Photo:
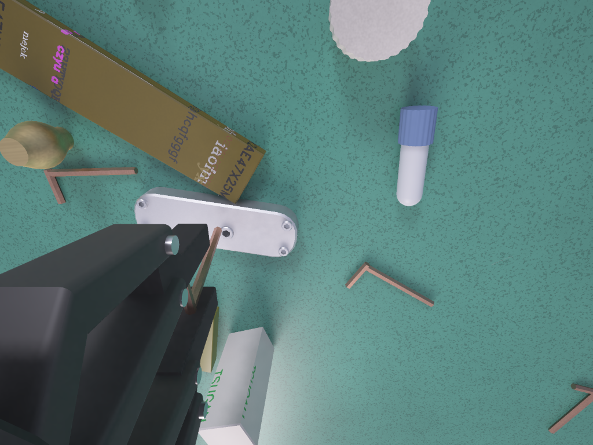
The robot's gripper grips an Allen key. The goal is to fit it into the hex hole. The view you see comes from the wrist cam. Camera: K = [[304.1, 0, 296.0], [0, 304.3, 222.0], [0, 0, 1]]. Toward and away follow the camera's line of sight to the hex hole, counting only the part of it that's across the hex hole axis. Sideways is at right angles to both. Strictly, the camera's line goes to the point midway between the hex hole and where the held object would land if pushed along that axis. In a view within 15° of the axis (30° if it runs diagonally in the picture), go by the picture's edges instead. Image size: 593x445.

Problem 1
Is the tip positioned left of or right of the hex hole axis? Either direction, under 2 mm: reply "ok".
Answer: Left
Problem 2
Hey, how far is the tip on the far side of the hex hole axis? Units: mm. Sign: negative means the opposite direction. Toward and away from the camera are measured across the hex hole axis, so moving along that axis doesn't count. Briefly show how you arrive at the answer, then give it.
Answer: Tip at [218, 229], hex hole at [226, 233]
Gap along the axis ≈ 5.1 mm
Pushed straight in, it lands at [221, 224]
Its miss has a component of 5.8 px closer to the camera
Scale that way ≈ 1.73 px/mm
Offset = 5.8 / 1.73 = 3.4 mm
Final answer: -3.4
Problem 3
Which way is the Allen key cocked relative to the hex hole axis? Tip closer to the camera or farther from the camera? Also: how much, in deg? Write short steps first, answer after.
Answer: Tip at [218, 229]
30 mm back along its center line: [202, 274]
If it were straight, that would be at [194, 267]
The difference has a component of 3.7 px farther from the camera
At about 2.01 px/mm, that's 3.7 / 2.01 = 1.8 mm
Its rear end leans asin(1.8 / 30) = 3° that way, so its tip points closer to the camera
Final answer: 3 degrees closer
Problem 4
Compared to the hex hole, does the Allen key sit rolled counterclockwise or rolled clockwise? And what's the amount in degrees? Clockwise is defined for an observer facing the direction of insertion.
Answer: Can't tell exactly from this view: somewhere between 7 degrees clockwise and 30 degrees counterclockwise. A closer look or another angle would help.
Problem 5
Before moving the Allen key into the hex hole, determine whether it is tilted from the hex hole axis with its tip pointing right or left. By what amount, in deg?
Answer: 8 degrees left
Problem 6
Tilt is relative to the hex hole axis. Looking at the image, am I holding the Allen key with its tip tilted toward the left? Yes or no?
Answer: Yes
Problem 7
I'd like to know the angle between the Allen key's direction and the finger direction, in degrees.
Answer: 10
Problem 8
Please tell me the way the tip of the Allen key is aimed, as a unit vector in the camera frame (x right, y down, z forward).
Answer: [0.00, -0.57, 0.82]
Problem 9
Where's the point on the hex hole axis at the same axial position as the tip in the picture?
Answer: [223, 239]
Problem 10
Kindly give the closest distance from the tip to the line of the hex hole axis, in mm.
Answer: 5.4
